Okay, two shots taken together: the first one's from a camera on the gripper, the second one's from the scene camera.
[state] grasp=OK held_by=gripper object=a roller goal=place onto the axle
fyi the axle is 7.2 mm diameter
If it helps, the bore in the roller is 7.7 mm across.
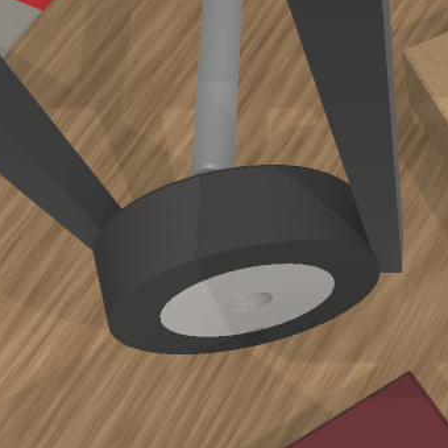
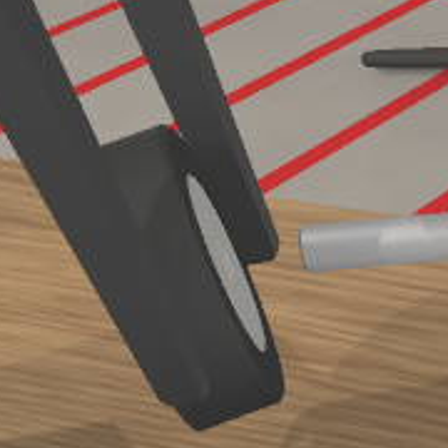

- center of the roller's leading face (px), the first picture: (231, 229)
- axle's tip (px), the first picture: (212, 179)
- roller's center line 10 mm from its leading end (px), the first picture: (244, 283)
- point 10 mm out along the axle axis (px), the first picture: (209, 227)
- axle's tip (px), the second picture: (303, 249)
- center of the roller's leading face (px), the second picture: (228, 264)
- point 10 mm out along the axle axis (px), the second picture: (239, 254)
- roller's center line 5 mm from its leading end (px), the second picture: (196, 275)
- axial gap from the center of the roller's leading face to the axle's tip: 11.0 mm
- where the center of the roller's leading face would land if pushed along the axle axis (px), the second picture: (299, 257)
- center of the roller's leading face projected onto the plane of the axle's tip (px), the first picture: (233, 176)
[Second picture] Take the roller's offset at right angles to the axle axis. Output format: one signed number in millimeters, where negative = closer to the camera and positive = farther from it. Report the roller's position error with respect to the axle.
-3.6
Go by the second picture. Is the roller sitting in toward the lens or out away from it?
in
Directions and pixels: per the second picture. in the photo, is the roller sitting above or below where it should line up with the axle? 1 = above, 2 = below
2
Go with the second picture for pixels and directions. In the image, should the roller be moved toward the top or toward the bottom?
Top
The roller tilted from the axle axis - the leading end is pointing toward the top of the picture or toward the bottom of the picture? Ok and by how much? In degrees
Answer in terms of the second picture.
15 degrees up
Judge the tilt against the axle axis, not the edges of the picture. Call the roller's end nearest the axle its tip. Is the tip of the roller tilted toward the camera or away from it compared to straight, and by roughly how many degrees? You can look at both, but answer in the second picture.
Away from the camera, 7°
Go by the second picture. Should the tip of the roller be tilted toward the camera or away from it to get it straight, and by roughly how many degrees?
Toward the camera, 7°
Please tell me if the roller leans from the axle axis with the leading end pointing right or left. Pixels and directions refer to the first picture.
left
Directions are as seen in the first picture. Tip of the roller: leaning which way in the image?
Left
